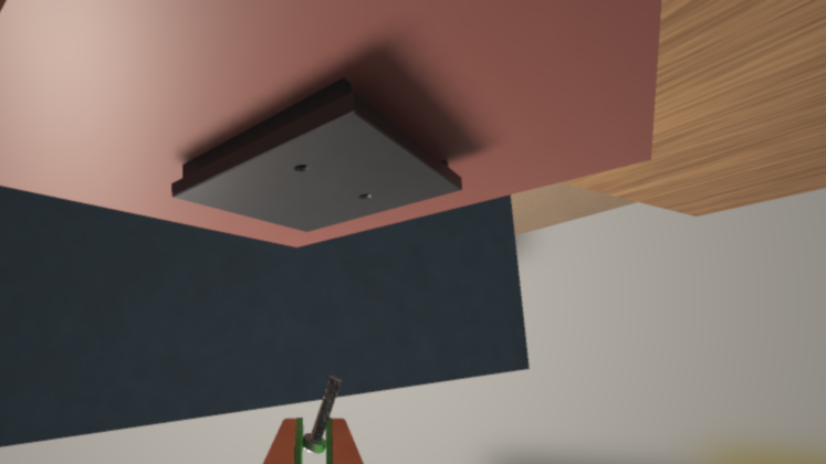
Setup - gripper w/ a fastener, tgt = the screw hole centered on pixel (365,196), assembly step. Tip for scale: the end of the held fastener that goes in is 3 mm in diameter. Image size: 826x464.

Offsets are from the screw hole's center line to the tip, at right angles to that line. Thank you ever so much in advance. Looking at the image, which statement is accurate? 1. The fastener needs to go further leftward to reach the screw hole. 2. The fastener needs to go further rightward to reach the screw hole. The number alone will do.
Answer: 2
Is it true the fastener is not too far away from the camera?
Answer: Yes
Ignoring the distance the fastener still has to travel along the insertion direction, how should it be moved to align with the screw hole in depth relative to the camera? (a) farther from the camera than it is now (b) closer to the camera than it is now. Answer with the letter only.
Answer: a
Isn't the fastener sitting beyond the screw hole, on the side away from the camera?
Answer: No
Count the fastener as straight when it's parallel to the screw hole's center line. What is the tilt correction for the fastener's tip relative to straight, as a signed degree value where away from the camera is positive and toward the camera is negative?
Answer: +6.7°
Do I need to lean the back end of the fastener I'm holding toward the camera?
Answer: Yes.
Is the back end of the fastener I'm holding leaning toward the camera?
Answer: No.
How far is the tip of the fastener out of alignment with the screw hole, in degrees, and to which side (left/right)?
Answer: 22.4 degrees, right
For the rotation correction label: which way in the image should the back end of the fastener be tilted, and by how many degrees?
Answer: Right, 22.4°
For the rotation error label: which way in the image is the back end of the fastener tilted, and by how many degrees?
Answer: Left, 22.4°
